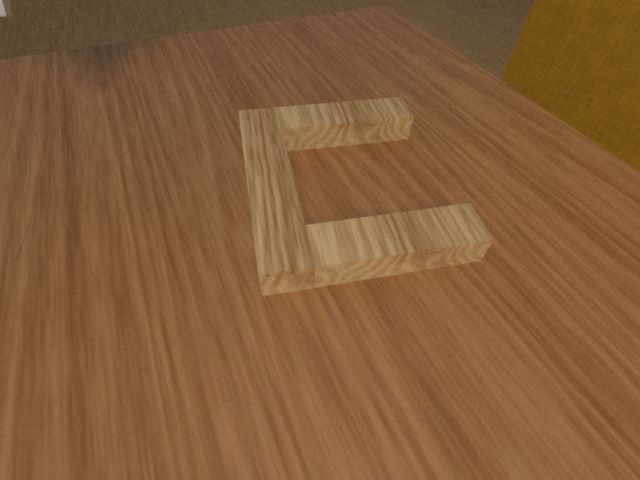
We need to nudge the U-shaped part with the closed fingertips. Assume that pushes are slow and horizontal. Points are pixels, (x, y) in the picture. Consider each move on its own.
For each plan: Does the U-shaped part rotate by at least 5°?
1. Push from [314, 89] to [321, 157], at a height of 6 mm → No
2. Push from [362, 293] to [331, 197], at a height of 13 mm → No
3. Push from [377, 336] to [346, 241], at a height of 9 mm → No
